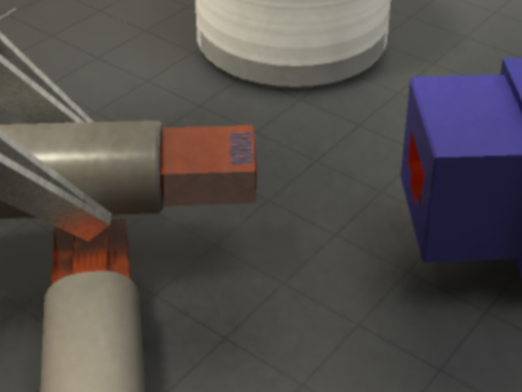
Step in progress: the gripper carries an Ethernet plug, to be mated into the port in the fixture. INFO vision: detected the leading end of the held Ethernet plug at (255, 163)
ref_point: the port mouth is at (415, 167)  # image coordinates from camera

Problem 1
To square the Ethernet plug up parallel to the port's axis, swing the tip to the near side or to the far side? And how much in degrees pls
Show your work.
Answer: If it were straight, the Ethernet plug would be seen about 88° from end-on
It's seen about 88° from end-on
Its tail end leans 88 - 88 = 0°
Answer: 0 deg
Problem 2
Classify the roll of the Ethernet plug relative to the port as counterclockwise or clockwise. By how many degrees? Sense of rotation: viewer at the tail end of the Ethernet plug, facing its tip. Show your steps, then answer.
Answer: Across its tip, its midline runs from (255, 184) to (255, 142)
Matched to the port, that would run from (255, 184) to (255, 141)
So it's rolled about 2° clockwise
Answer: Clockwise, 2 deg
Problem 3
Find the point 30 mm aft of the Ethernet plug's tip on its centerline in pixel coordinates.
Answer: (66, 169)
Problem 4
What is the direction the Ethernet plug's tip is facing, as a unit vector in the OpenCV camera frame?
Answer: [1.00, -0.02, 0.10]
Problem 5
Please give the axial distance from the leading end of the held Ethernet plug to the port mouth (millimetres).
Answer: 25.9 mm
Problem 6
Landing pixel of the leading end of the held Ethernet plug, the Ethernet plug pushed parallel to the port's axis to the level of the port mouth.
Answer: (413, 158)
